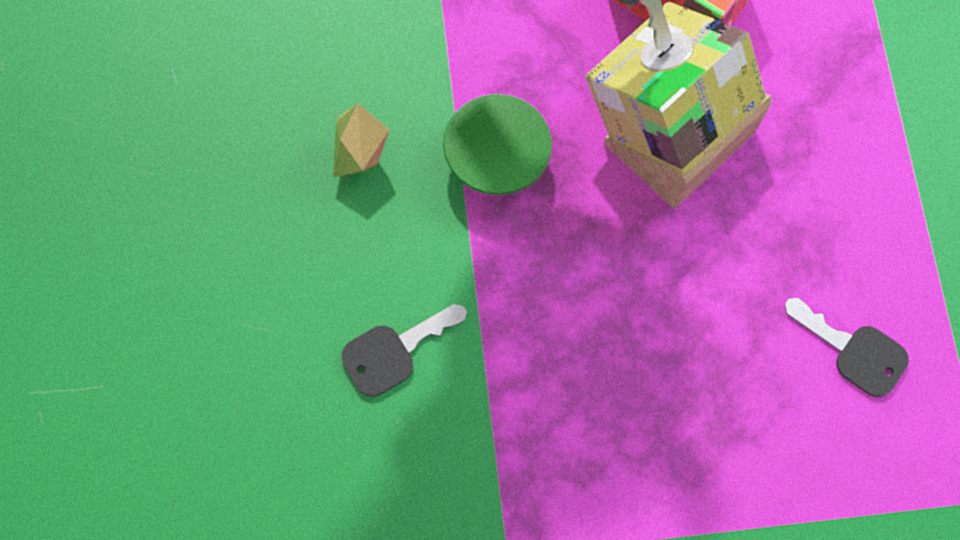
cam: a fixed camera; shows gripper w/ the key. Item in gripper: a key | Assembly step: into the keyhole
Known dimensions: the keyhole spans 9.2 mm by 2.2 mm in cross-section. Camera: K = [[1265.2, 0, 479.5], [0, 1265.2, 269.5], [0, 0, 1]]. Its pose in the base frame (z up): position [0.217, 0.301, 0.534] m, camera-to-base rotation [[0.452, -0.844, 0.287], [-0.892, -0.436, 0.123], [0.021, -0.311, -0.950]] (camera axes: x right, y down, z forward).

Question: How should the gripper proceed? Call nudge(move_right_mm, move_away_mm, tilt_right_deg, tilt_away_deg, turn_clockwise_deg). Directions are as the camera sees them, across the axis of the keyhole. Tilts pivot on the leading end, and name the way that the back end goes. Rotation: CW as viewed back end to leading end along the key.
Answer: nudge(0.1, 0.0, 0, 0, 0)
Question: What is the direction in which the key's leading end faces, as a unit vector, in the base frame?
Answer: [-0.17, -0.51, -0.84]
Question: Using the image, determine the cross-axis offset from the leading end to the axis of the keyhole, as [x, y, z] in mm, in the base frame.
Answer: [0.1, -0.1, 0.0]
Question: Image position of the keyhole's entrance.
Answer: (666, 50)
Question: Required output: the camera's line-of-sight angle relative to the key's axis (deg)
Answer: 52°
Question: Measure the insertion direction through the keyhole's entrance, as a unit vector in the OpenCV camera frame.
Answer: [0.36, 0.63, 0.69]
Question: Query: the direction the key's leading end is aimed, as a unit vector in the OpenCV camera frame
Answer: [0.36, 0.63, 0.69]
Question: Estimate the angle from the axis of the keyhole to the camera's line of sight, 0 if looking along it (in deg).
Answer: 52°
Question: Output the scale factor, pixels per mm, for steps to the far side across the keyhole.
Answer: 1.5
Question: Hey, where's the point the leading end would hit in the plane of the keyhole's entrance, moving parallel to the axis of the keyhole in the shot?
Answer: (666, 50)
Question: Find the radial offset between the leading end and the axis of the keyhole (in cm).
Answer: 0.0 cm
